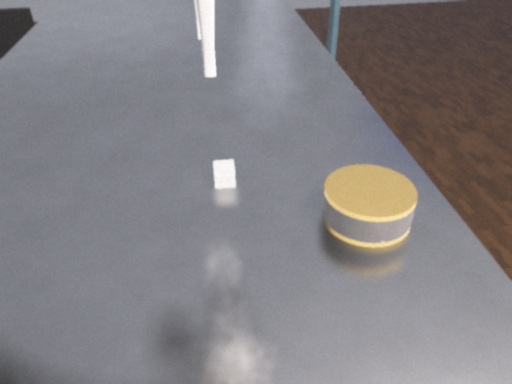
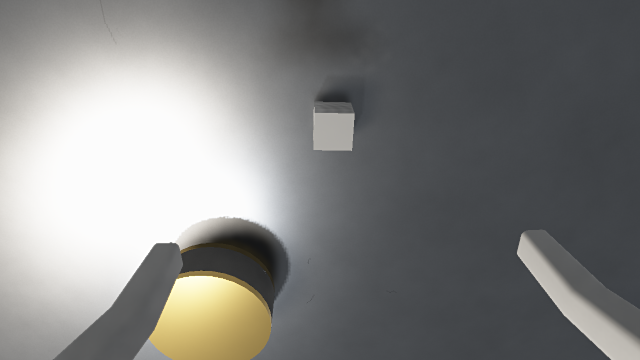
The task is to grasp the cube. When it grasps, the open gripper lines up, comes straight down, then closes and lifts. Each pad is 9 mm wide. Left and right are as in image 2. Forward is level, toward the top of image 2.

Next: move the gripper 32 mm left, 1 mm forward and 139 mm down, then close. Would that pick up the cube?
No
